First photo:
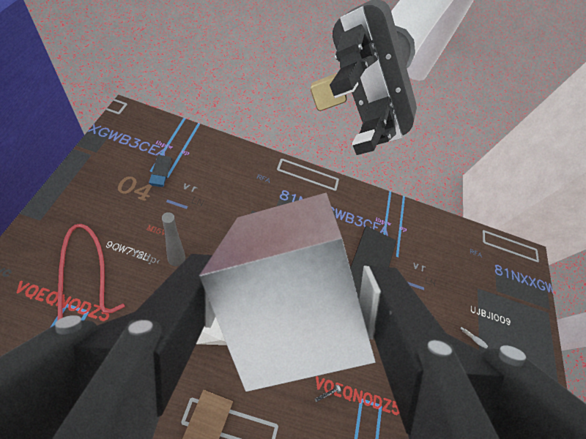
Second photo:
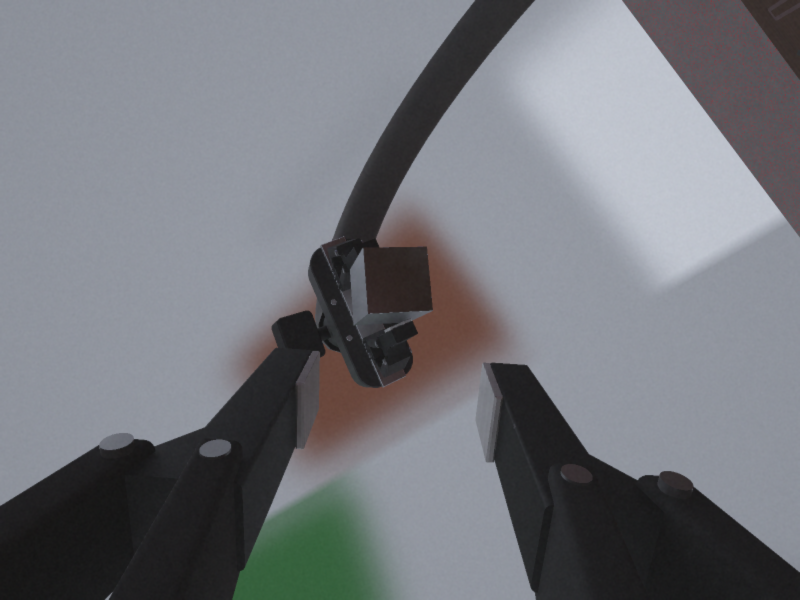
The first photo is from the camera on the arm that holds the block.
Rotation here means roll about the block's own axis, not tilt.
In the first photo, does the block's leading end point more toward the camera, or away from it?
Away

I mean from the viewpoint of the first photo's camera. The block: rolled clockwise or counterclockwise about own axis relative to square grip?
Counterclockwise
